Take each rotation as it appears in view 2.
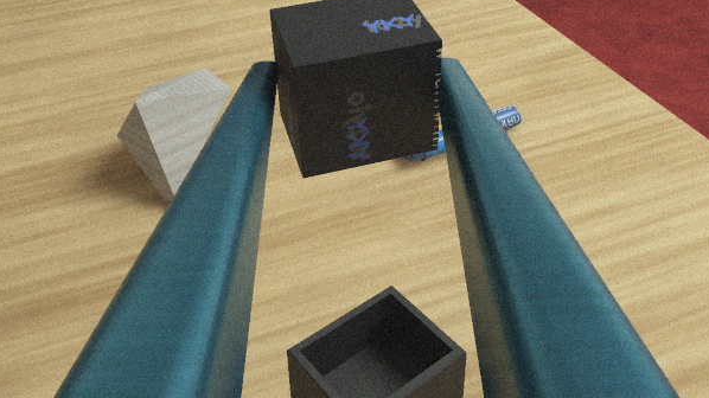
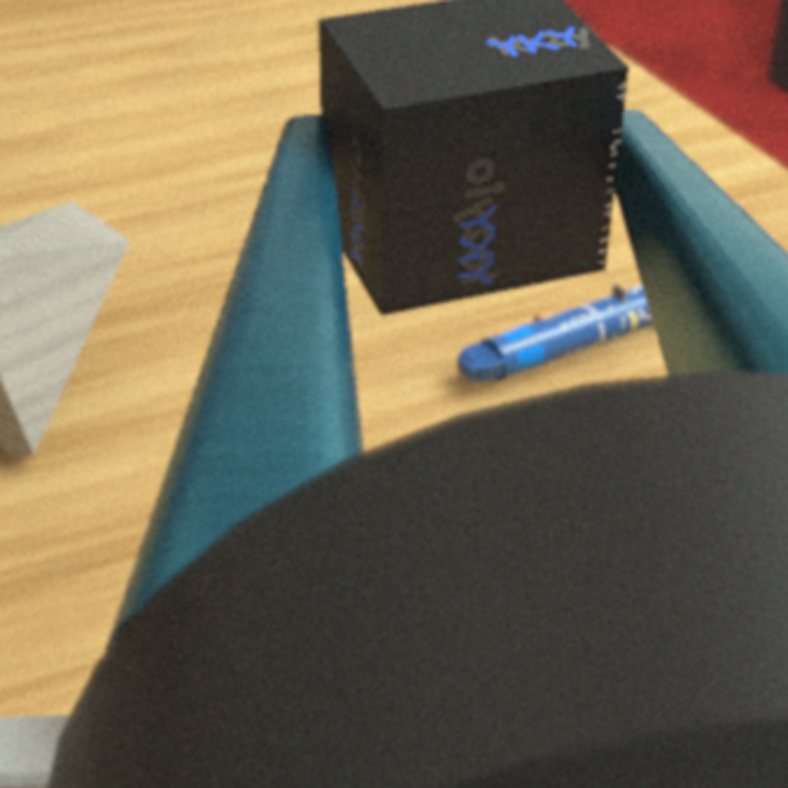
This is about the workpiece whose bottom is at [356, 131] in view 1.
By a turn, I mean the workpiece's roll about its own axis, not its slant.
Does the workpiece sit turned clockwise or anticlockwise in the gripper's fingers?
anticlockwise

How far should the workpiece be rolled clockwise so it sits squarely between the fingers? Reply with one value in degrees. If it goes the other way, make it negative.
16
